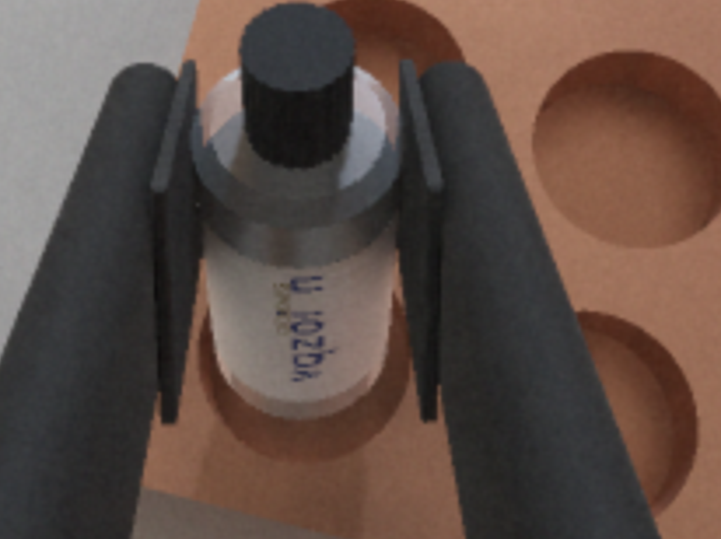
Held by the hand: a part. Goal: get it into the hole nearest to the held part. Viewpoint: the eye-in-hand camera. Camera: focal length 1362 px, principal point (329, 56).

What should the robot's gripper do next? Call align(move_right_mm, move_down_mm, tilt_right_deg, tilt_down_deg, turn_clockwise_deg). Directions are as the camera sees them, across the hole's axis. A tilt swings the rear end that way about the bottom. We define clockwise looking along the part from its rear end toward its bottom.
align(0.1, -0.2, -2, 19, 0)
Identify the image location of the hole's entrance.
(304, 351)
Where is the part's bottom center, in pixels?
(301, 345)
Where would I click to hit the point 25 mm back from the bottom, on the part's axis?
(299, 238)
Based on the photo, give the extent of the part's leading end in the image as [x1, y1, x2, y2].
[232, 284, 370, 410]
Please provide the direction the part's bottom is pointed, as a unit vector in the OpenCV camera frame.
[-0.01, 0.63, 0.78]
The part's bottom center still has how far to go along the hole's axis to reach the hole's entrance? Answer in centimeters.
Can't tell exactly from nearly end-on: roughly 0 to 1.8 cm. A side view would settle it.
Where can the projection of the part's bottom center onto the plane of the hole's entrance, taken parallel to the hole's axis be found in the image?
(304, 353)
